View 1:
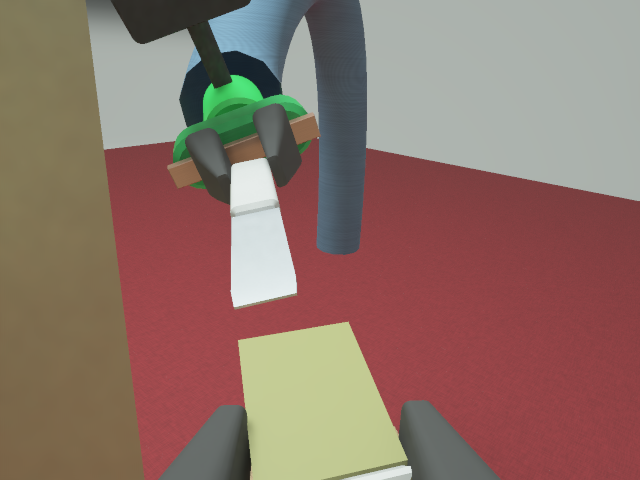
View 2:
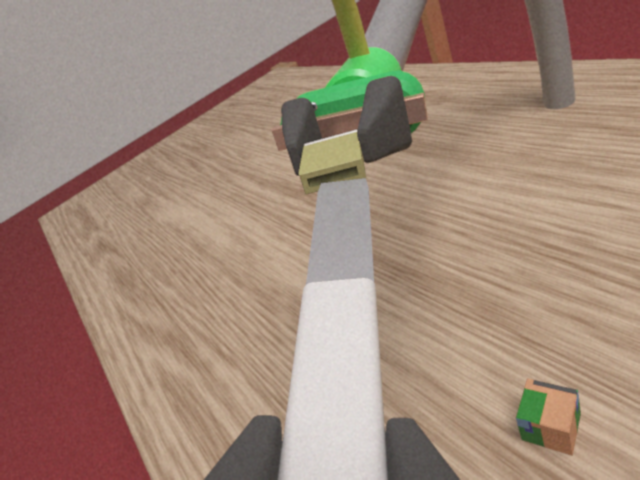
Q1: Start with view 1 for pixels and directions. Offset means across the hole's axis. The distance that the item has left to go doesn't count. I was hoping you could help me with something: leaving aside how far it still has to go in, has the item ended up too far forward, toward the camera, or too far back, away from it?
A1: forward
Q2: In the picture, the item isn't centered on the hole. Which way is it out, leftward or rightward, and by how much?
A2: Leftward, 4.9 mm
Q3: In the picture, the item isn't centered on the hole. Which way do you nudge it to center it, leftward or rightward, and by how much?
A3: Rightward, 4.9 mm
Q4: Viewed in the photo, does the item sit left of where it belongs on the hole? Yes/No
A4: Yes
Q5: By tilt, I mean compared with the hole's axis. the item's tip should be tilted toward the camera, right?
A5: no
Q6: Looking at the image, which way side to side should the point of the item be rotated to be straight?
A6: Right
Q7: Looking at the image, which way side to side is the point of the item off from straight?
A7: Left
